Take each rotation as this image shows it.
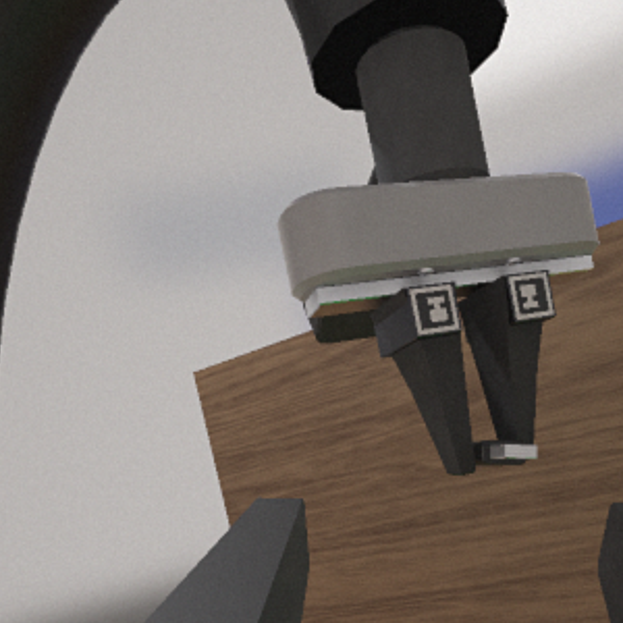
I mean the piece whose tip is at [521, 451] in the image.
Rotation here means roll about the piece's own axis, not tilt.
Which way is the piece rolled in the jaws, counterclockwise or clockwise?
clockwise
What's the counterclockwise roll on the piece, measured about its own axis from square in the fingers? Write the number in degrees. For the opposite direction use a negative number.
-13
